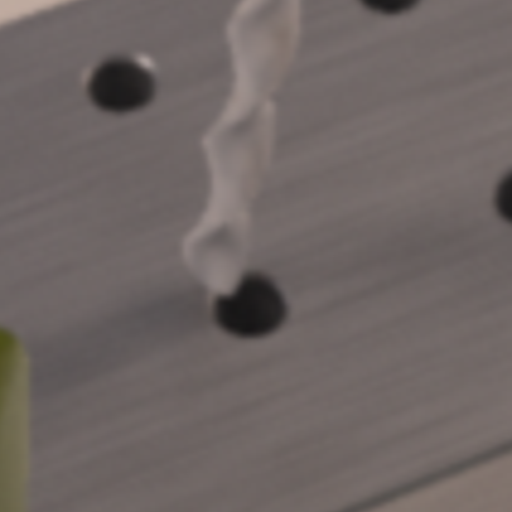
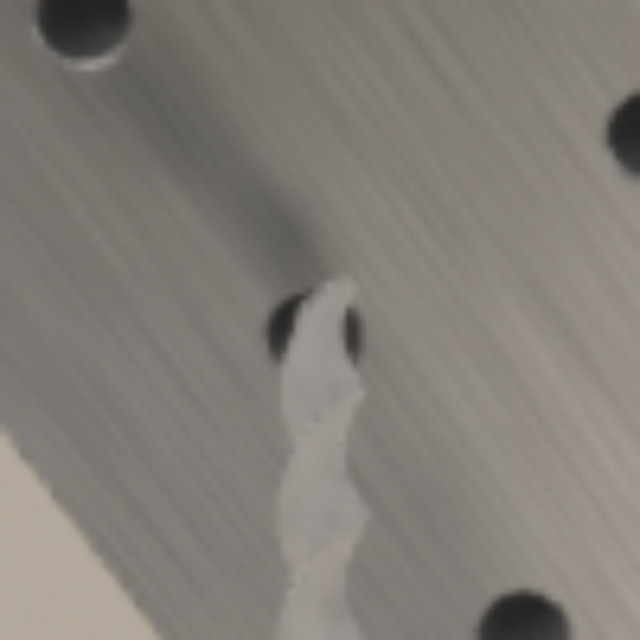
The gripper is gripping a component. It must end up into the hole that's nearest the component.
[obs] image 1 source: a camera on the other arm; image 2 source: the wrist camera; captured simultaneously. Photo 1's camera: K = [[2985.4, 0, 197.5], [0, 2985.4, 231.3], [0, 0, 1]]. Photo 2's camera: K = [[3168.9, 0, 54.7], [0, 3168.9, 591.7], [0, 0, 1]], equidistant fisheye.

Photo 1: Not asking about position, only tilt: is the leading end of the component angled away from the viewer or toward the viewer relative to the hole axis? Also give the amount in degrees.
toward, 1 deg

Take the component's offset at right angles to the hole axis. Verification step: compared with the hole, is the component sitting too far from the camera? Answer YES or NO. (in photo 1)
YES

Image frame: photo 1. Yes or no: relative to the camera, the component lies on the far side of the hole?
Yes

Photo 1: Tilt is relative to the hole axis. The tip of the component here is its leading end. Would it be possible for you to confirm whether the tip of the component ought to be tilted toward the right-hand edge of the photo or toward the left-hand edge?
It ought to be tilted toward the right-hand edge.
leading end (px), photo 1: [210, 272]
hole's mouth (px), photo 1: [249, 304]
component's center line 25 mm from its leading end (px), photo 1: [264, 20]
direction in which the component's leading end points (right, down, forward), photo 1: [-0.13, 0.61, 0.79]
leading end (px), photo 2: [324, 306]
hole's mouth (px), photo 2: [312, 337]
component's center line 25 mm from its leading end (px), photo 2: [323, 597]
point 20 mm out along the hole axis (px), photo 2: [295, 511]
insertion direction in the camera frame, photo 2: [0.11, -0.48, 0.87]
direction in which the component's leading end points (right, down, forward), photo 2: [0.07, -0.59, 0.80]
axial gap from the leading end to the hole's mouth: 2.1 mm
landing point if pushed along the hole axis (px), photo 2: [325, 290]
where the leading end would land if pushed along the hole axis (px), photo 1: [210, 291]

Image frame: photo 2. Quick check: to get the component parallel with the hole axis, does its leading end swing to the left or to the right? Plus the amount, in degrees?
right, 3 deg

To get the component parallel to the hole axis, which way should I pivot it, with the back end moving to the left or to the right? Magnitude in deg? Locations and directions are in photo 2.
left, 3 deg
